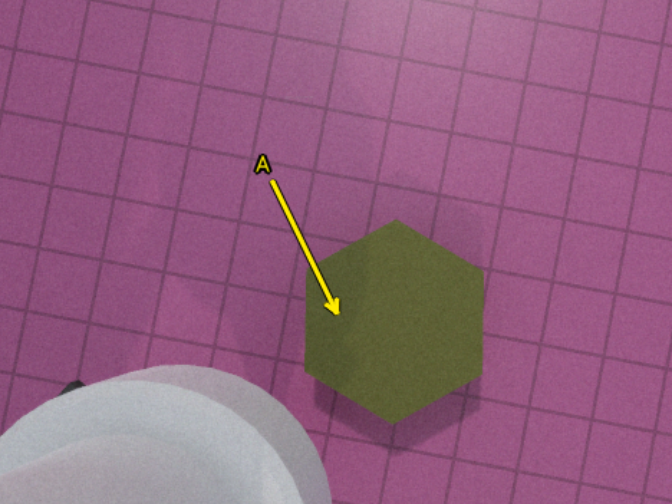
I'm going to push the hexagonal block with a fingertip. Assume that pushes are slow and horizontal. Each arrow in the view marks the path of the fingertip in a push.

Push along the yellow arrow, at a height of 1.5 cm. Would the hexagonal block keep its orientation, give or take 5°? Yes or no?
No

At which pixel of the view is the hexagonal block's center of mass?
(396, 319)

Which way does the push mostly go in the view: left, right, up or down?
down
